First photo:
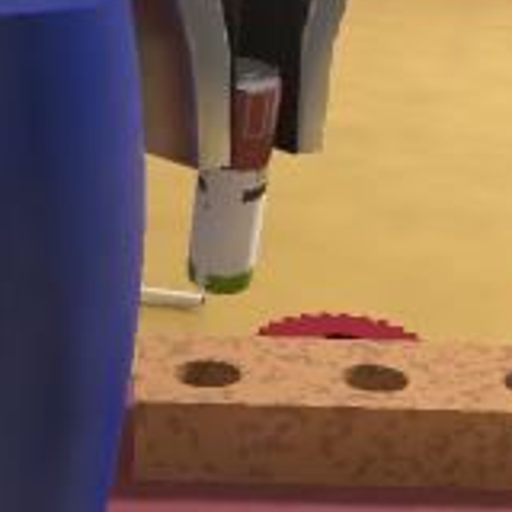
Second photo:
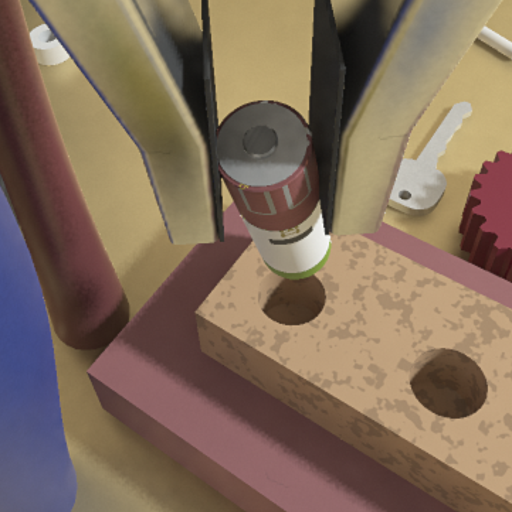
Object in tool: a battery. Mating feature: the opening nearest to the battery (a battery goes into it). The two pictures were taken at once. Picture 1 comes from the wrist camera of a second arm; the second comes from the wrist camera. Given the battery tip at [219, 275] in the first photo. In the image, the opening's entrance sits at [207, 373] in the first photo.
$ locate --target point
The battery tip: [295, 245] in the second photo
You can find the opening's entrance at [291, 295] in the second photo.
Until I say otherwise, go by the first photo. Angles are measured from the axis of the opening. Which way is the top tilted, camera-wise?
Toward the camera.
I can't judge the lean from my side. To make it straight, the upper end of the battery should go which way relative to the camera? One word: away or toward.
away
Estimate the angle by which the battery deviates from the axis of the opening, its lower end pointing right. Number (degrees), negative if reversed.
-5
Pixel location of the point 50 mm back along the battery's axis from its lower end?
[245, 73]
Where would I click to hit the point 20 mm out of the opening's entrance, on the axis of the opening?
[209, 289]
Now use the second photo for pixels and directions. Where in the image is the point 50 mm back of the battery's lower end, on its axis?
[261, 143]
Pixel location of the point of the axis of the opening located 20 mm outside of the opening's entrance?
[292, 245]
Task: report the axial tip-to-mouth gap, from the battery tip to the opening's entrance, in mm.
24 mm
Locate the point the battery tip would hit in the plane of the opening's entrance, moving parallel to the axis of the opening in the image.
[293, 306]
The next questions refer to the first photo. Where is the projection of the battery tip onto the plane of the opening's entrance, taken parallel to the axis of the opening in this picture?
[215, 378]
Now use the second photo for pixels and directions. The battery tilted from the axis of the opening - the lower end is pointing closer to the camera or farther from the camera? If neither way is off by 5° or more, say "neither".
Farther
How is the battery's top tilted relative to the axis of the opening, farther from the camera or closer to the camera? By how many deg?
Closer, 19°
